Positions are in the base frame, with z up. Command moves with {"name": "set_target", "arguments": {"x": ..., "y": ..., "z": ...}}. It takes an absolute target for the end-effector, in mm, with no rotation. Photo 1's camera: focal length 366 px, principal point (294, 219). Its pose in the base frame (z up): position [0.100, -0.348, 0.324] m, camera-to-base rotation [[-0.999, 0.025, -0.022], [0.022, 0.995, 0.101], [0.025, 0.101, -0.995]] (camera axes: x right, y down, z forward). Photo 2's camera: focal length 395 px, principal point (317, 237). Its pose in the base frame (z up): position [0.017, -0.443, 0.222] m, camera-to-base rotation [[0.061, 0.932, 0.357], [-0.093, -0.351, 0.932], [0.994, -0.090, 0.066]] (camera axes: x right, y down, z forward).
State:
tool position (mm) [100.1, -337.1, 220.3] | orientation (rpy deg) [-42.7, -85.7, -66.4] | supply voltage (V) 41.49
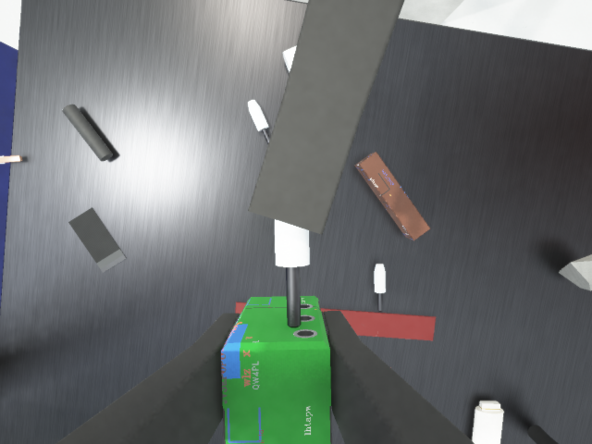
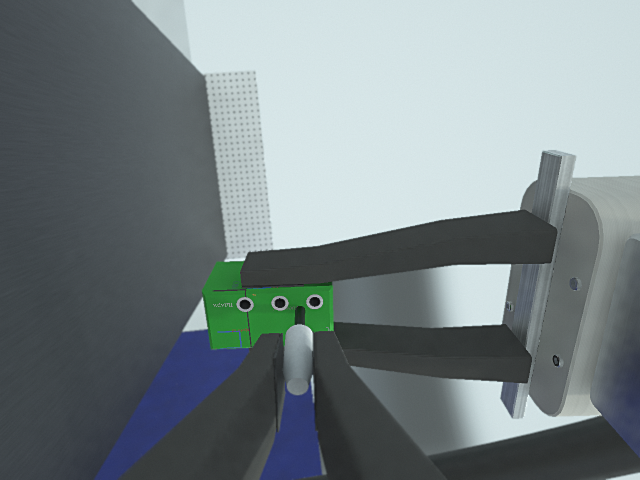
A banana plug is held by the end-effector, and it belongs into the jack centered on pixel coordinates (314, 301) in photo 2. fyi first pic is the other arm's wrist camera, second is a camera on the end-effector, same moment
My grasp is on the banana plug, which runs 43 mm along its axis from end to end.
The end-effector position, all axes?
[100.1, -337.1, 220.3]
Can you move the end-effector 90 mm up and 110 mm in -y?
{"name": "set_target", "arguments": {"x": 100.1, "y": -447.1, "z": 310.3}}
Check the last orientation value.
[-42.7, -85.7, -66.4]
